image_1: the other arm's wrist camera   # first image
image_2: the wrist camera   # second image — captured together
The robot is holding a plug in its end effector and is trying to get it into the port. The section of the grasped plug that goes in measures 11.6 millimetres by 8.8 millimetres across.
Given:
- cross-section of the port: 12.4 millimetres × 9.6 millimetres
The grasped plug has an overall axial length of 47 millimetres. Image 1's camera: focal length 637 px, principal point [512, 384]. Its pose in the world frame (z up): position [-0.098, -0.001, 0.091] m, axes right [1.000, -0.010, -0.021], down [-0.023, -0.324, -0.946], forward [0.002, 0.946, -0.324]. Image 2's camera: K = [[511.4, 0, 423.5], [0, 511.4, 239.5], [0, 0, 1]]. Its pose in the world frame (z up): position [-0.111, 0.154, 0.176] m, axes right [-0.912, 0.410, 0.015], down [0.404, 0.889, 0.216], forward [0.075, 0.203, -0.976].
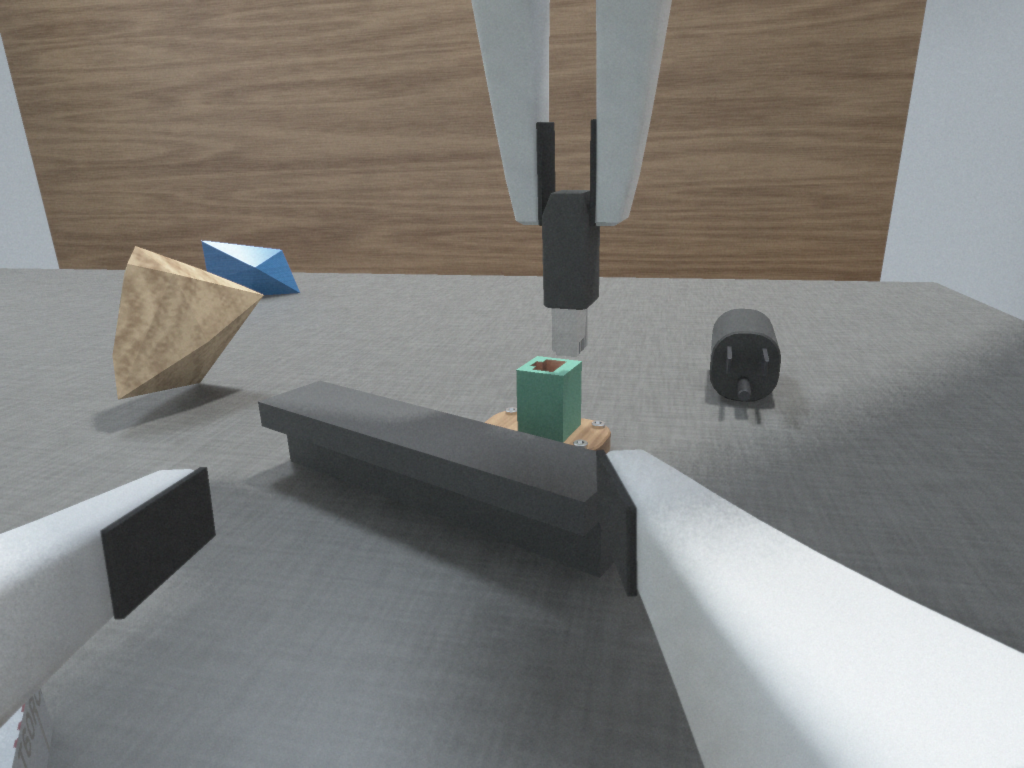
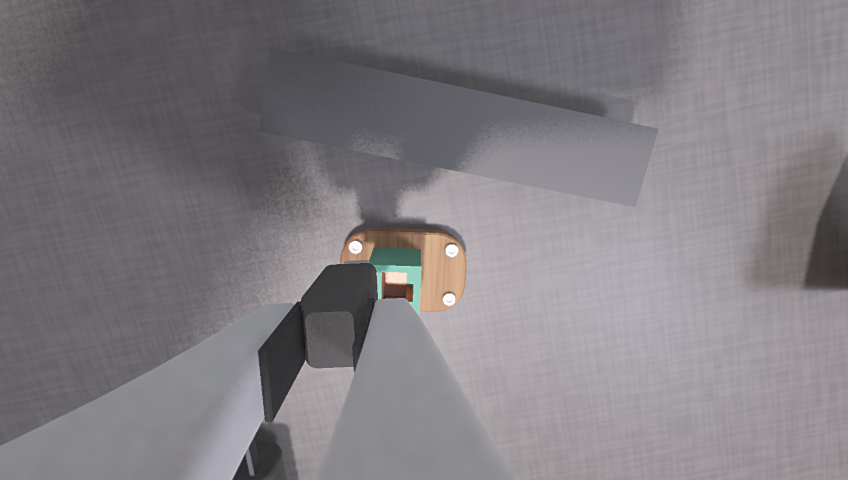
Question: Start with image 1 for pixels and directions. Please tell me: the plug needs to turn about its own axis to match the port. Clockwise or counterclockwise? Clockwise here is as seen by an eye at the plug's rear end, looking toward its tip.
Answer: Clockwise
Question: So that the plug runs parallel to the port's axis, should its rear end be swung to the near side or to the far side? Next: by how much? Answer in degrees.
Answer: 3° to the far side
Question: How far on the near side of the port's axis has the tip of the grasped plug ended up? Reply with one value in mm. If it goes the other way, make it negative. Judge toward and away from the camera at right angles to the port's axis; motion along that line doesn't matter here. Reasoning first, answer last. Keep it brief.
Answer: Image 1: tip at [572, 350], port at [549, 365]
Image 2: tip at [358, 280], port at [393, 292]
Let g be the gap along the axis, d the offset away from image 1's camera, and s the offset to the right in image 1
s ≈ 7.0 mm
In image 1 it looks 4.5 mm out along the axis: 0.95 g + 0.3 d - 0.01 s = 4.5
In image 2 it looks -2.1 mm out along the axis: 0.32 g + 0.84 d + 0.44 s = -2.1
Solving: g = 7.7 mm, d = -9.1 mm
Answer: 9.1
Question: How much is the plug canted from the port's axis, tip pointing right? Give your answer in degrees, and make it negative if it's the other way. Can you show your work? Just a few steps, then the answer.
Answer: Tip at [572, 350]
30 mm back along its center line: [571, 251]
If it were straight, that would be at [572, 250]
The difference has a component of 1.4 px left
At about 3.48 px/mm, that's 1.4 / 3.48 = 0.4 mm
Its rear end leans asin(0.4 / 30) = 1° that way, so its tip points right
Answer: 1
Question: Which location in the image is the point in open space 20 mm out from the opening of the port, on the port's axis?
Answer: [549, 304]
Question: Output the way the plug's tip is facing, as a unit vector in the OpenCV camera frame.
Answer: [0.04, 0.93, 0.36]
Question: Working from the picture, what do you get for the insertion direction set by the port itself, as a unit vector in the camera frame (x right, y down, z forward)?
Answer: [0.02, 0.95, 0.32]
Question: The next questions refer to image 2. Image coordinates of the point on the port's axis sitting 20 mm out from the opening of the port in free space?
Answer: [390, 316]
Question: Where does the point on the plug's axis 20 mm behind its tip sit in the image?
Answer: [349, 300]
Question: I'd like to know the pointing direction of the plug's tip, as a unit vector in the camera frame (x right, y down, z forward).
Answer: [-0.01, -0.17, 0.99]
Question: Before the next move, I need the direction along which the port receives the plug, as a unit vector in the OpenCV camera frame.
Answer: [-0.01, -0.22, 0.98]
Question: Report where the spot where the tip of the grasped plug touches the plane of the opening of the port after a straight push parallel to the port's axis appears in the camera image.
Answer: [361, 272]
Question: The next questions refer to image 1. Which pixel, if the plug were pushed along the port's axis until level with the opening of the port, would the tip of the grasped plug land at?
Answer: [571, 374]
